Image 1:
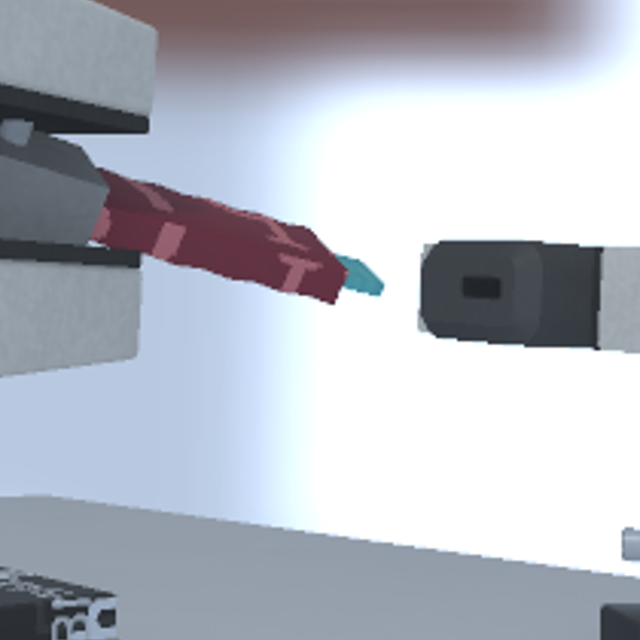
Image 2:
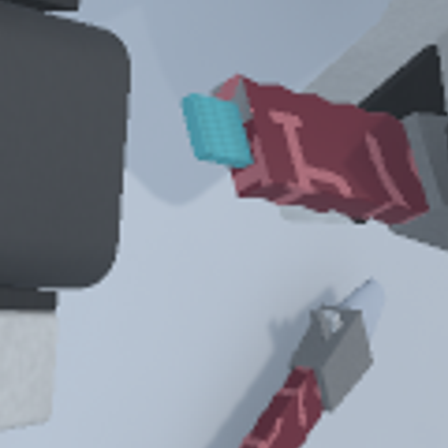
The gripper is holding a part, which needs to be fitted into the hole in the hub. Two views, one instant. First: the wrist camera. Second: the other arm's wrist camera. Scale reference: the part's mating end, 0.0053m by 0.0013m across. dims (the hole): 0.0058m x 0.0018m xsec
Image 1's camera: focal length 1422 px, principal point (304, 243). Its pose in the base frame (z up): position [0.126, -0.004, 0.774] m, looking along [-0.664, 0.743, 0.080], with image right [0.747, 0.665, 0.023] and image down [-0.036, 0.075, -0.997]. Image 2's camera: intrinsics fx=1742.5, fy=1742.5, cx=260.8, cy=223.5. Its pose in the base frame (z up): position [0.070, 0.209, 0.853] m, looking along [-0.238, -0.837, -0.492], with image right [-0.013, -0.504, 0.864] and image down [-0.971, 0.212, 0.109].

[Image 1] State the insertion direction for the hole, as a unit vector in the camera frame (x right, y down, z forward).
[0.84, 0.06, 0.54]

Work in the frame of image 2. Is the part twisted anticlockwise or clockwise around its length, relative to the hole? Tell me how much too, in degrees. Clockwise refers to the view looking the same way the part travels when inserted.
clockwise, 25°

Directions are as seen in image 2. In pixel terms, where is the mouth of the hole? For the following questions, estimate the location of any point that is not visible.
(85, 125)

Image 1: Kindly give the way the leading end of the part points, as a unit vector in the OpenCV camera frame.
[0.84, 0.23, 0.49]

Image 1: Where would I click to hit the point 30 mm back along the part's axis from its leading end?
(67, 196)

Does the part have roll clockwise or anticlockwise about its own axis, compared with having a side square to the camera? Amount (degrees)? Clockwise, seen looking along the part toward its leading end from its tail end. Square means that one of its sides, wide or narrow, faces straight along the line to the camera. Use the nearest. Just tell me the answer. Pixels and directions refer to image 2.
clockwise, 35°

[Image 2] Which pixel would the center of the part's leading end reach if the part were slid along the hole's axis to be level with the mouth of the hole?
(88, 104)

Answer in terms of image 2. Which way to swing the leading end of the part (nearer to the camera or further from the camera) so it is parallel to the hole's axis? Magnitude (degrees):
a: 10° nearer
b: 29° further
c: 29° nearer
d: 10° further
a

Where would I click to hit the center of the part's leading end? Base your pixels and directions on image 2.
(192, 125)

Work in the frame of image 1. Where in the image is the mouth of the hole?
(480, 287)

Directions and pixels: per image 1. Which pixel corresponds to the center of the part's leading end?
(371, 279)

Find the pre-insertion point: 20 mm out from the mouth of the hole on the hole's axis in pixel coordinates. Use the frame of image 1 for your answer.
(307, 276)

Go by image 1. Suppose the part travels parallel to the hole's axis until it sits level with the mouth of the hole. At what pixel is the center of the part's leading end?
(491, 286)

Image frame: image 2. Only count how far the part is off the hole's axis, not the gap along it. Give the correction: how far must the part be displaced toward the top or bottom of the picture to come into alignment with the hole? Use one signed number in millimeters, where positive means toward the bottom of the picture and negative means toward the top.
+2 mm

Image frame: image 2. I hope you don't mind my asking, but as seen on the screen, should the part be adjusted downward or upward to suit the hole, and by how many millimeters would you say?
Downward, 2 mm

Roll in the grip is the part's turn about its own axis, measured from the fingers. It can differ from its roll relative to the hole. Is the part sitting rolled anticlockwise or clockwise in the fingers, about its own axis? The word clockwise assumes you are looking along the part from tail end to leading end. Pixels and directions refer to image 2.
clockwise

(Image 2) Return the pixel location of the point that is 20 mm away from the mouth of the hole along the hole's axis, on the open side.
(228, 152)

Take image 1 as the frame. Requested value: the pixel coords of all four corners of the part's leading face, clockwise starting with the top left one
(362, 260), (386, 285), (380, 298), (357, 272)

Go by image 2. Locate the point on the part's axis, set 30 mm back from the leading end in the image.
(410, 174)

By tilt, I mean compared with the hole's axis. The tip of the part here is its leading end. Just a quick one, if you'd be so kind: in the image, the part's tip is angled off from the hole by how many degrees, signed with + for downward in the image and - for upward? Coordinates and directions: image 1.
+10°
